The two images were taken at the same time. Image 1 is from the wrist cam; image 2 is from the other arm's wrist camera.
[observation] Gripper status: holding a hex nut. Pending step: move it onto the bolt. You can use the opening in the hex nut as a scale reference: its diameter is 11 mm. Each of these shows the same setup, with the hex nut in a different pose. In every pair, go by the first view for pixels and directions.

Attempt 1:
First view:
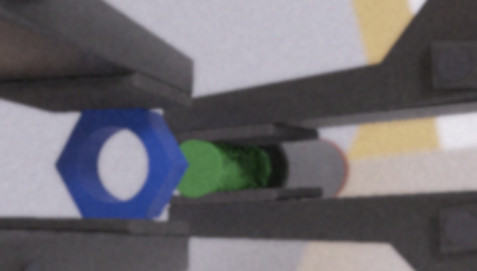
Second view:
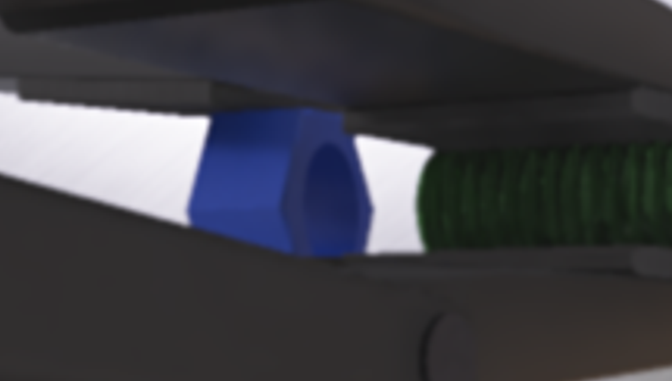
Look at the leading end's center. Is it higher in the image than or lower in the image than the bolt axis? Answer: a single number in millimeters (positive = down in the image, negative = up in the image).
0
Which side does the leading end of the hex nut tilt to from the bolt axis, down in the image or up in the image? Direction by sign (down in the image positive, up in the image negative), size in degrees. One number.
0
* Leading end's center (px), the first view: (131, 165)

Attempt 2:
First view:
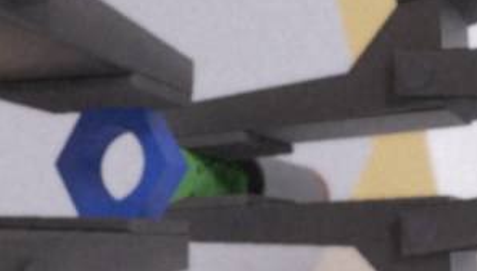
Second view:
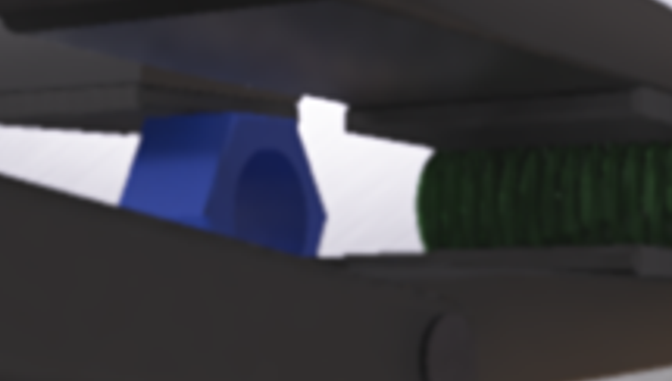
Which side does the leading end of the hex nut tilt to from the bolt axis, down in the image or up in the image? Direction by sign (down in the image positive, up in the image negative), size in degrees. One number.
0
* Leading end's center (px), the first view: (133, 168)

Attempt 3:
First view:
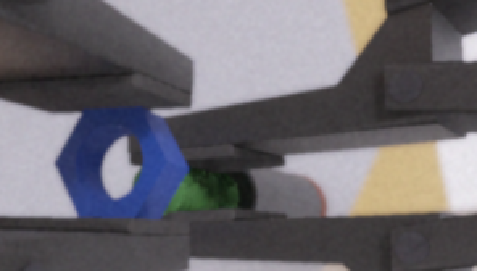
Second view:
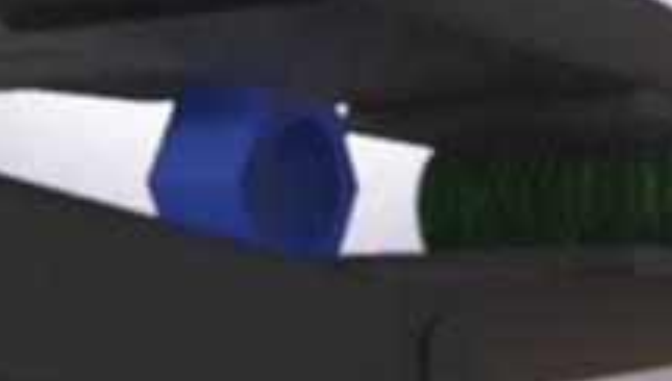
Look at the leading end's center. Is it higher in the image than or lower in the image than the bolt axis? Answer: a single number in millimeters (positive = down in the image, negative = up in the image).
-2
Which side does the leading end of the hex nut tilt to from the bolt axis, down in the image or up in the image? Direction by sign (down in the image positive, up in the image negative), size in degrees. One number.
3
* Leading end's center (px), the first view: (133, 169)

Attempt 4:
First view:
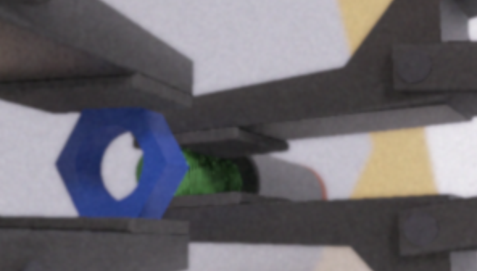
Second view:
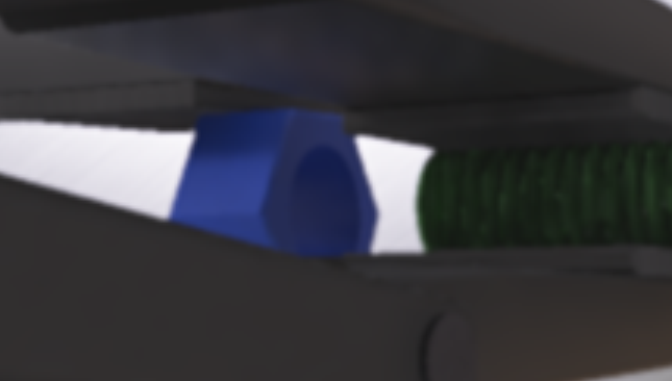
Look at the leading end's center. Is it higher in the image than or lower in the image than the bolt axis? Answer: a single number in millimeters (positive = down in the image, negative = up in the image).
0
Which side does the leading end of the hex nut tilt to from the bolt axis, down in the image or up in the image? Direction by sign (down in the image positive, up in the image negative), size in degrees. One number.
0
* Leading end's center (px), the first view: (133, 167)

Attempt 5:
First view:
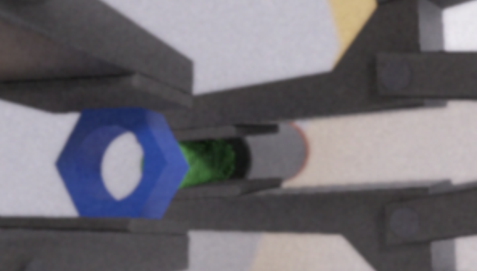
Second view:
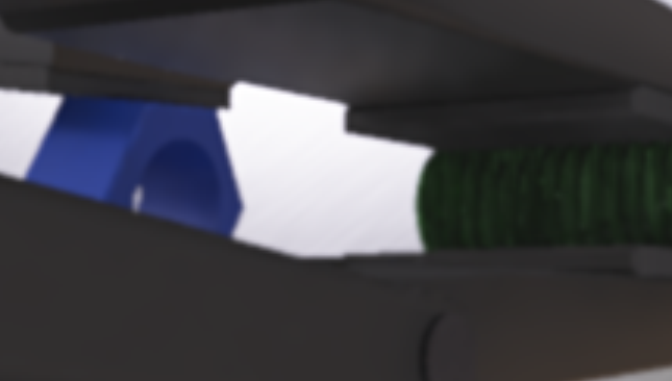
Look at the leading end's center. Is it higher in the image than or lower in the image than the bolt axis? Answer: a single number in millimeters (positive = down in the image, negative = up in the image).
-1
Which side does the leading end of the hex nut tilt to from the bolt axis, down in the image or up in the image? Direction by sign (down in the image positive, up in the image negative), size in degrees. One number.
8
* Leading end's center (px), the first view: (133, 167)

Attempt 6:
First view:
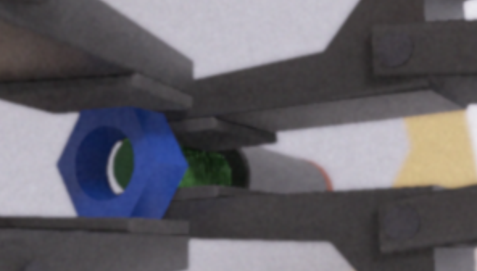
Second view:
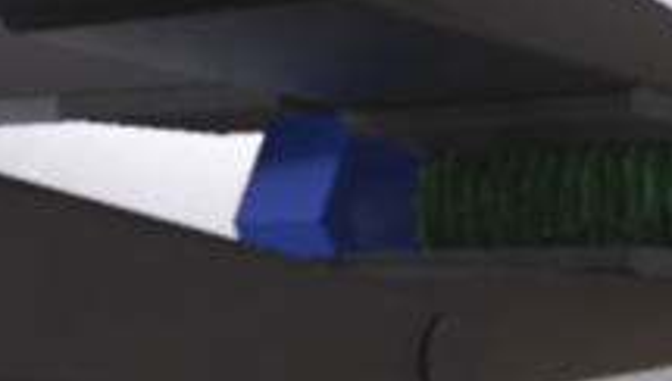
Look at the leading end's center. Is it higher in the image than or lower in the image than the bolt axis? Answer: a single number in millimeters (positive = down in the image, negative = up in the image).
0
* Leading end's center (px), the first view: (137, 167)
